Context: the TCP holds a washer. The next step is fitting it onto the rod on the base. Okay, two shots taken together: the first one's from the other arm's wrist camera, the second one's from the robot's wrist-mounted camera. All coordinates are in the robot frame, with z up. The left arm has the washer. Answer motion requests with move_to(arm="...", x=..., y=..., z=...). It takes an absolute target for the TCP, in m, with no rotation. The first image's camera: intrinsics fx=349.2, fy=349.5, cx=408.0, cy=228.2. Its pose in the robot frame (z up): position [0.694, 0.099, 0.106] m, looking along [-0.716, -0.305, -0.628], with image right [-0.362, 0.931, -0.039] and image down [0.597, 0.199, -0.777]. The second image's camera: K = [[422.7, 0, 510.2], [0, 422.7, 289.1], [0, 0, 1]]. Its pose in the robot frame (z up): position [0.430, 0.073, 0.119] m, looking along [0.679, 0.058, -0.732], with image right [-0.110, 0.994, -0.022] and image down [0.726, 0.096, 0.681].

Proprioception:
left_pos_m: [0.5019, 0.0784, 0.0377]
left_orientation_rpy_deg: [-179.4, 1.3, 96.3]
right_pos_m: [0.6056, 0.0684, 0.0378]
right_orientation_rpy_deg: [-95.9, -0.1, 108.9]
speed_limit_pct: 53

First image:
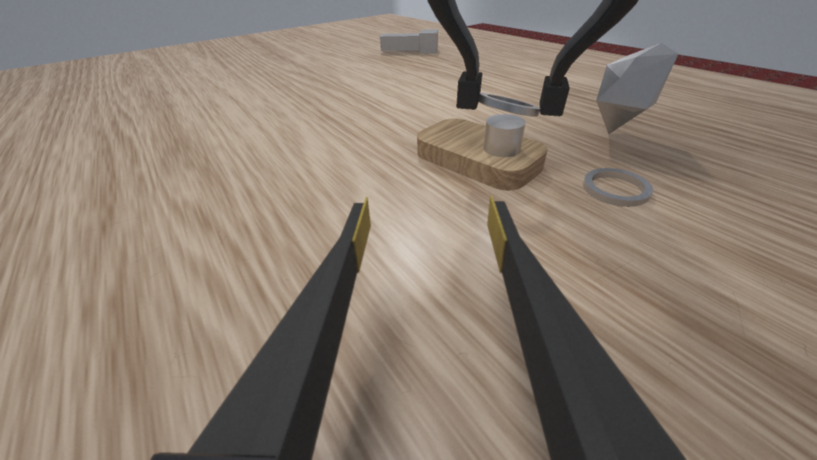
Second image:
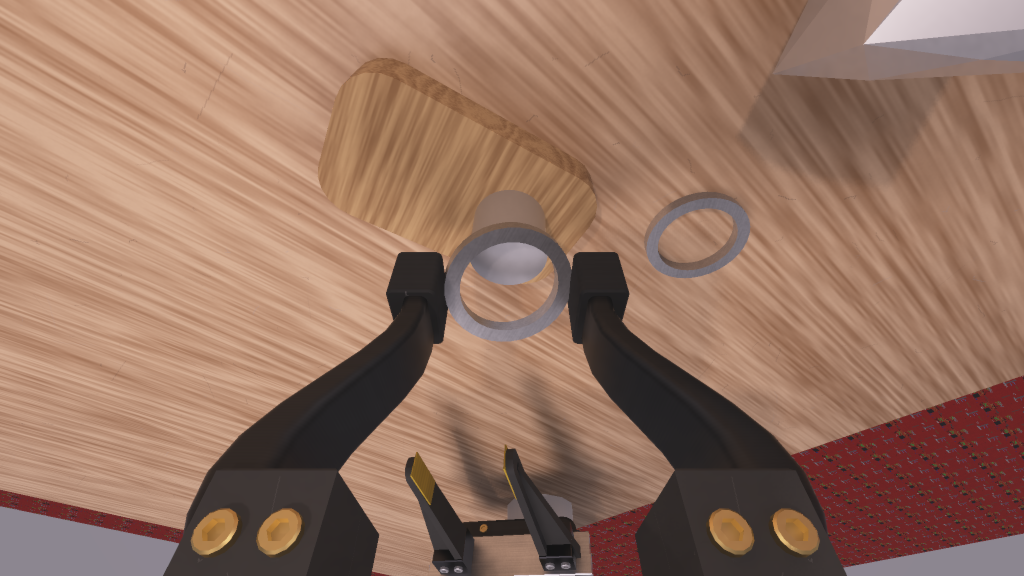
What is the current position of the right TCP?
[0.6056, 0.0684, 0.0378]
